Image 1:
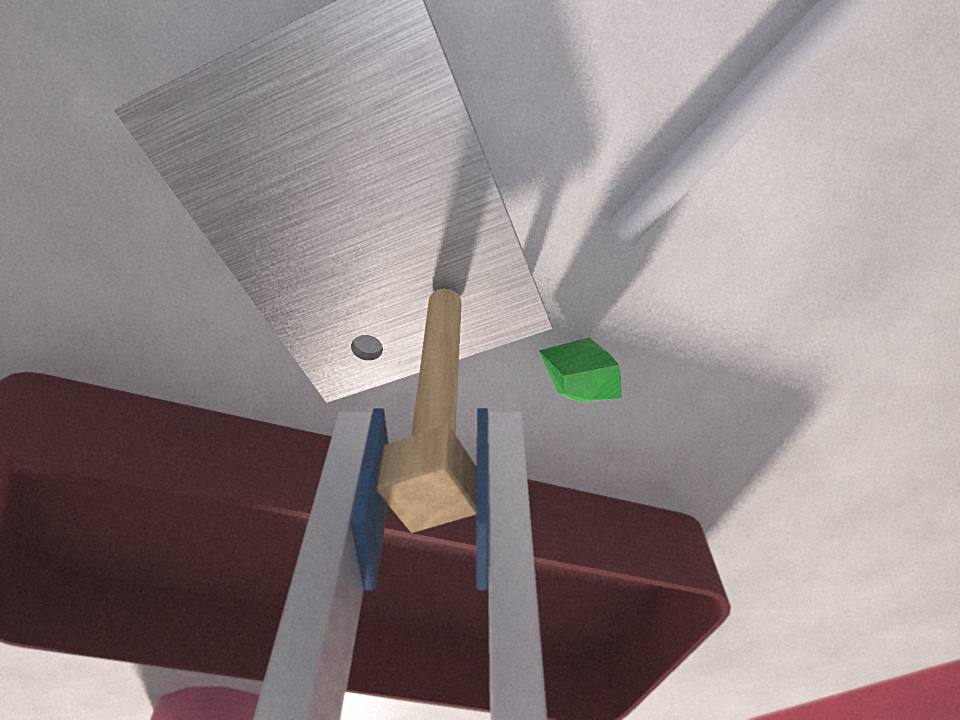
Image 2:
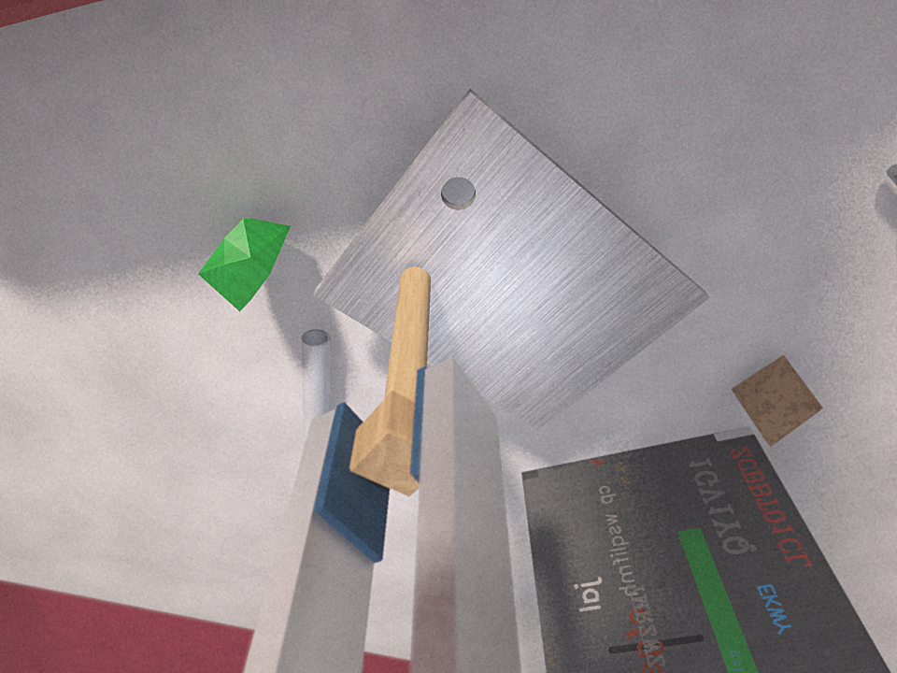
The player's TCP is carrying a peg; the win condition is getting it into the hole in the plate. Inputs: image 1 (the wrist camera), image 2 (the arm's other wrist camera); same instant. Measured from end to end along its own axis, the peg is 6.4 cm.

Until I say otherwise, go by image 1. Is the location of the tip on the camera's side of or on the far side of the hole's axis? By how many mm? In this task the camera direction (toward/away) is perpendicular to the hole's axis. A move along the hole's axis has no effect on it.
camera's side, 19.4 mm
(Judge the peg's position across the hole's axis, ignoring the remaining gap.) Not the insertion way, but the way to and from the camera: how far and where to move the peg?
19.4 mm farther from the camera
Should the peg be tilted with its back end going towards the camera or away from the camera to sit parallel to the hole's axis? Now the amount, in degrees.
0°
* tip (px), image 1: (445, 303)
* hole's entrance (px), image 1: (366, 347)
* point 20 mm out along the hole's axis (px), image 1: (355, 395)
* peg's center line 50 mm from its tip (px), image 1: (432, 443)
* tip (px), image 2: (415, 280)
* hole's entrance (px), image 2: (458, 193)
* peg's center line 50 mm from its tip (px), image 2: (403, 411)
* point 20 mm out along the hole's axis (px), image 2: (459, 231)
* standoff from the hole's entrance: 1.8 mm
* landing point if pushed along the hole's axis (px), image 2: (415, 277)
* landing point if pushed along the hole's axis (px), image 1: (445, 299)
